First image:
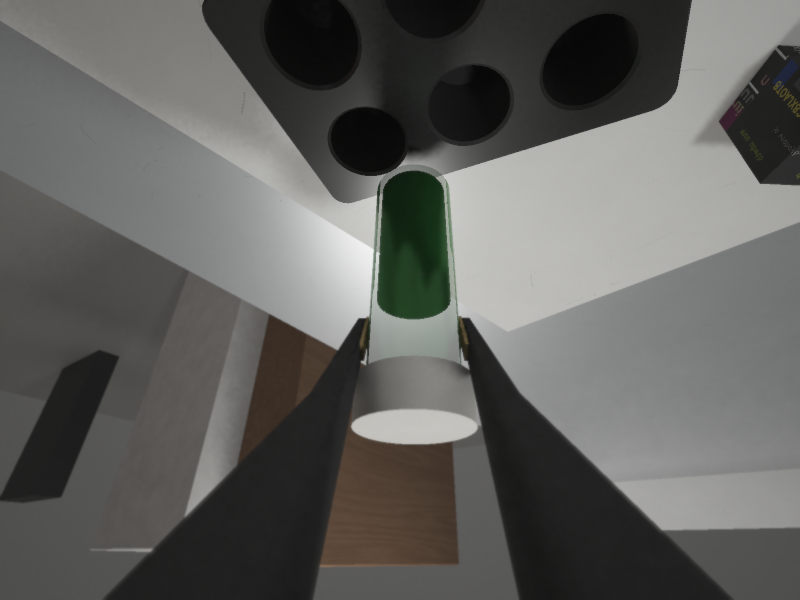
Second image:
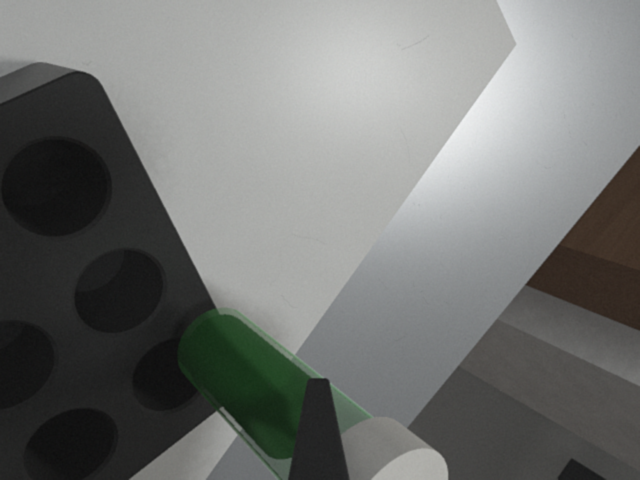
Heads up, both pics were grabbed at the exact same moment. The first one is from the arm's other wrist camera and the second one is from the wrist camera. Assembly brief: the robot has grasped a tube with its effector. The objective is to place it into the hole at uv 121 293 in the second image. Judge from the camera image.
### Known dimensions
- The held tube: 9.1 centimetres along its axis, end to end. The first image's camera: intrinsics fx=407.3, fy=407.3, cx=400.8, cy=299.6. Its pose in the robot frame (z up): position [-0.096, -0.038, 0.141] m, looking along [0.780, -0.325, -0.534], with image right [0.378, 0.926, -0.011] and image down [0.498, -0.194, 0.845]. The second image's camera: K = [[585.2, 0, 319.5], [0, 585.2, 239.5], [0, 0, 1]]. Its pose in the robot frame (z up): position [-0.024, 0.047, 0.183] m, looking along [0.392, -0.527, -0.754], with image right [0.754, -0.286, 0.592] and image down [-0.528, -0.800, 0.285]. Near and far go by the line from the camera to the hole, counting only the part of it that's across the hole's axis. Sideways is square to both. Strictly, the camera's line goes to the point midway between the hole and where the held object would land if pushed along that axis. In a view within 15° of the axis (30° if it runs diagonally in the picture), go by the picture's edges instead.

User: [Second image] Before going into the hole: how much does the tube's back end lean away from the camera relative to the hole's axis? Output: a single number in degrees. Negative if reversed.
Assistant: -0.1
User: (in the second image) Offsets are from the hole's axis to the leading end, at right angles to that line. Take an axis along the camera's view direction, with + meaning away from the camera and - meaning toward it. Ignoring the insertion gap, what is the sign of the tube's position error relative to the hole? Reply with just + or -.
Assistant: +
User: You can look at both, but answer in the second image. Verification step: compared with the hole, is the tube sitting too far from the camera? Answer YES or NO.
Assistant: YES
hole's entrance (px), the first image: (469, 108)
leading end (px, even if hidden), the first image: (413, 192)
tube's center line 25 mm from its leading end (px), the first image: (413, 241)
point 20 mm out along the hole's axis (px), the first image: (473, 144)
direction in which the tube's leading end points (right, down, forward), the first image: [0.01, -0.84, 0.54]
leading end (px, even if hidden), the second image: (214, 344)
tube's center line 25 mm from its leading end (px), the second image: (250, 378)
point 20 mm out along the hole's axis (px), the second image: (143, 316)
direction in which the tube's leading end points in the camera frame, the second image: [-0.59, -0.29, 0.76]
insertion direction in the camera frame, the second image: [-0.59, -0.28, 0.75]
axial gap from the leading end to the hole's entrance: 16.1 mm
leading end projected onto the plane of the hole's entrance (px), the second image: (194, 325)
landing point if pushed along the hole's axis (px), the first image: (413, 164)
